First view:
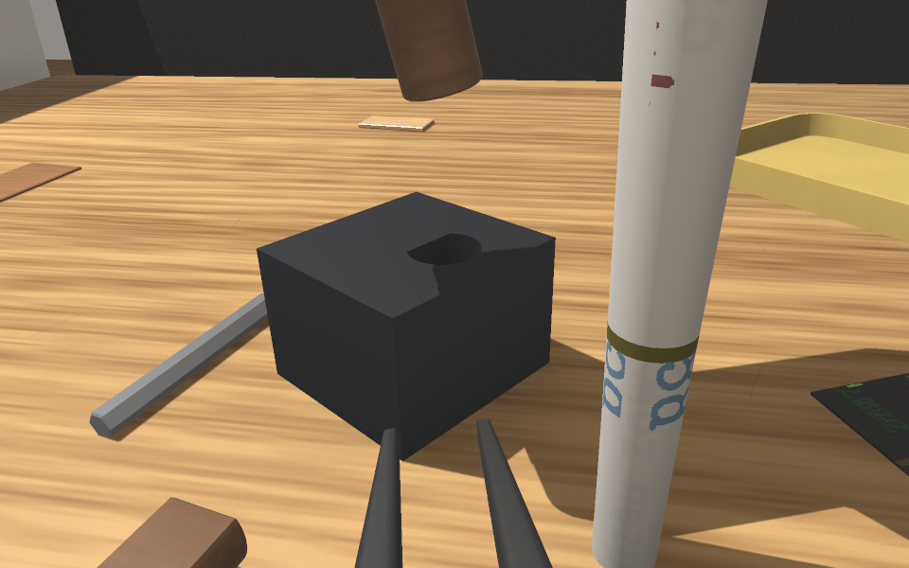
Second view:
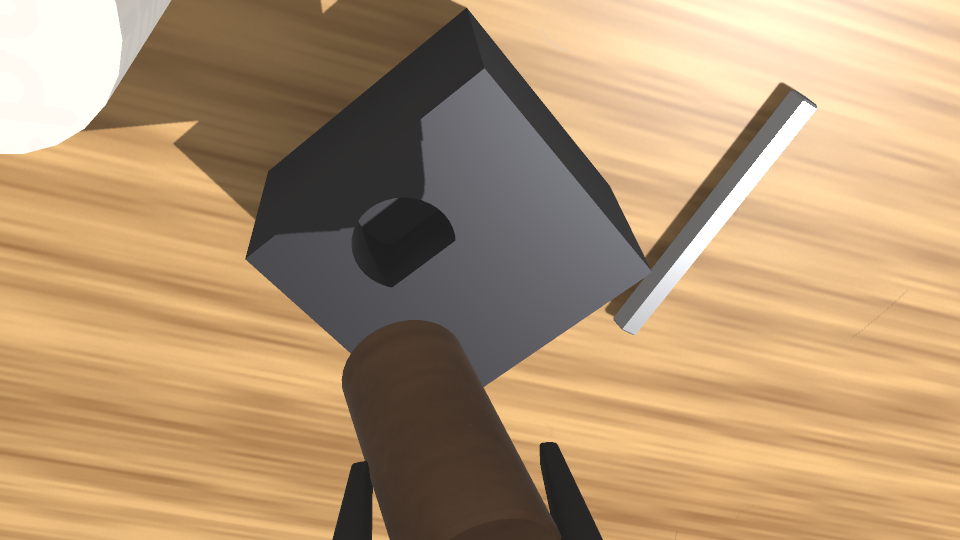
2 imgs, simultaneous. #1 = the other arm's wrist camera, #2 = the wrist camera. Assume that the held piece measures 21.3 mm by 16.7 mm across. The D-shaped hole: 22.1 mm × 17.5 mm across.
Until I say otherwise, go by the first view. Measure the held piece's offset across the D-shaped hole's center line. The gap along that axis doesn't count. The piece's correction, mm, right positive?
-0.9 mm
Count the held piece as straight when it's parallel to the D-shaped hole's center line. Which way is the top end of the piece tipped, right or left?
It's tipped left.
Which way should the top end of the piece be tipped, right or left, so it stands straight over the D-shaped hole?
It should be tipped right.
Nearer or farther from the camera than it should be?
nearer
